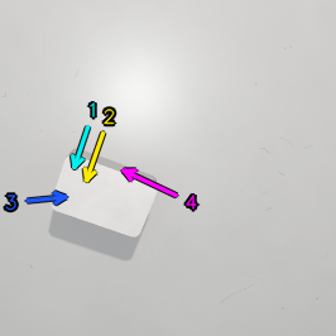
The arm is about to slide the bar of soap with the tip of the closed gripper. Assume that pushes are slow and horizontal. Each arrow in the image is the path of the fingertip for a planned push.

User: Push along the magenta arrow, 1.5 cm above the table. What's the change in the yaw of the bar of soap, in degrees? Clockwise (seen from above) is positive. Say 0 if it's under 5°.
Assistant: -31
